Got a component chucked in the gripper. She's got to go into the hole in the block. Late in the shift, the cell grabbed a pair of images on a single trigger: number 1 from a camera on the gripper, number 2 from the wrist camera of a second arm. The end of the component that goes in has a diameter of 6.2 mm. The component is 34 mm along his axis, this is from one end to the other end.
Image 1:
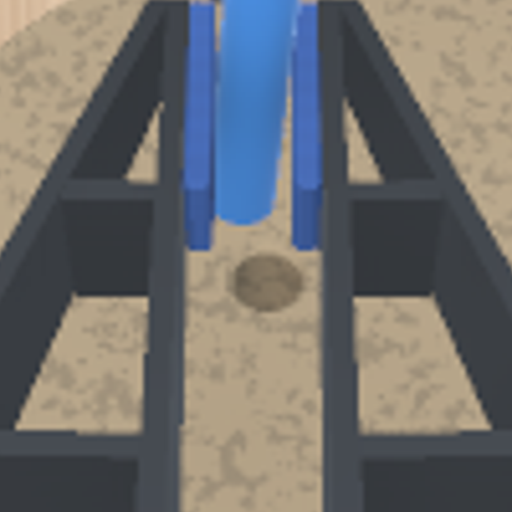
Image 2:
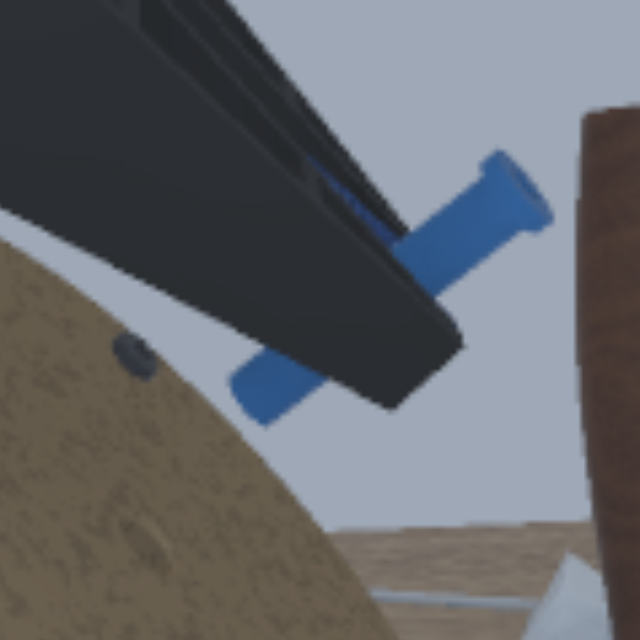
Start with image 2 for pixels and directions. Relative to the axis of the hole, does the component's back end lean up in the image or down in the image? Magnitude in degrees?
down, 3 degrees
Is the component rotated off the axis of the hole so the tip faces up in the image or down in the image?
up
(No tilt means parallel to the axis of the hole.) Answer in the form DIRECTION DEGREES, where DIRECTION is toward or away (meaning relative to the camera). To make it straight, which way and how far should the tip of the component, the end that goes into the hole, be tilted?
toward 2
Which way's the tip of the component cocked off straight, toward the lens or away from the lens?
Away
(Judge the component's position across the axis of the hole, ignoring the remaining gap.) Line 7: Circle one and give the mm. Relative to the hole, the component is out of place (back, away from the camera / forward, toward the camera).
Back, away from the camera, 1.1 mm
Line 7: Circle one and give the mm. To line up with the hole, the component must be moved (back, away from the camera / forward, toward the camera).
Forward, toward the camera, 1.1 mm
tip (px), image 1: (241, 199)
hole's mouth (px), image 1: (267, 277)
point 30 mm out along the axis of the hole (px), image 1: (272, 80)
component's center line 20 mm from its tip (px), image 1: (256, 45)
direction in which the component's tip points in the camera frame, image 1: [-0.08, 0.72, 0.69]
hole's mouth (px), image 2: (149, 543)
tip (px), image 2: (250, 400)
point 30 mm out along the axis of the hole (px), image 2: (373, 348)
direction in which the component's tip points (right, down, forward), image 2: [-0.75, 0.58, 0.32]
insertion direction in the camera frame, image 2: [-0.73, 0.63, 0.28]
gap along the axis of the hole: 17.2 mm
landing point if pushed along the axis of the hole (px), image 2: (125, 510)
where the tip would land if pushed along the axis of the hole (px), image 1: (240, 303)
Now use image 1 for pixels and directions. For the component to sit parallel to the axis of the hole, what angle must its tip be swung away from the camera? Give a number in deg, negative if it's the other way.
2
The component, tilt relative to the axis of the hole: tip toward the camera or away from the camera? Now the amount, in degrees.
toward, 2 degrees
